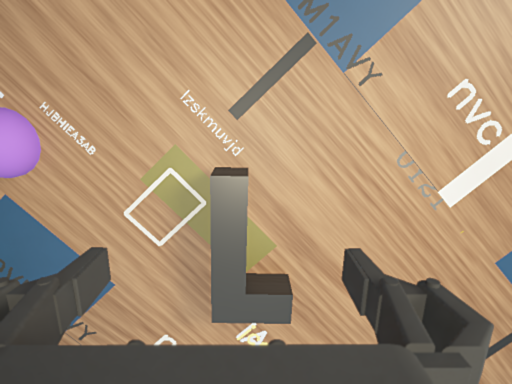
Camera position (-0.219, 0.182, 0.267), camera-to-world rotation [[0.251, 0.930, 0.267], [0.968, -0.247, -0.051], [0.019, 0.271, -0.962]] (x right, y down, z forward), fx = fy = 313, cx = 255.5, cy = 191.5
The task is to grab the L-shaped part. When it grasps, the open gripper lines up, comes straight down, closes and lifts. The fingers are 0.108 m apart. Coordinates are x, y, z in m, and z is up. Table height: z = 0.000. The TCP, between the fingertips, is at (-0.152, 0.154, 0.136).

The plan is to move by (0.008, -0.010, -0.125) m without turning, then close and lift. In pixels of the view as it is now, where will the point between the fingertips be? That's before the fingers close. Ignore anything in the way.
(228, 202)

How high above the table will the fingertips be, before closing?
0.010 m

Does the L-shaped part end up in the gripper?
Yes

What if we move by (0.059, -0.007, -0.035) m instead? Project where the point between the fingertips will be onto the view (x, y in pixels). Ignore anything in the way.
(246, 321)

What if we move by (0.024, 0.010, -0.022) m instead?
(259, 277)
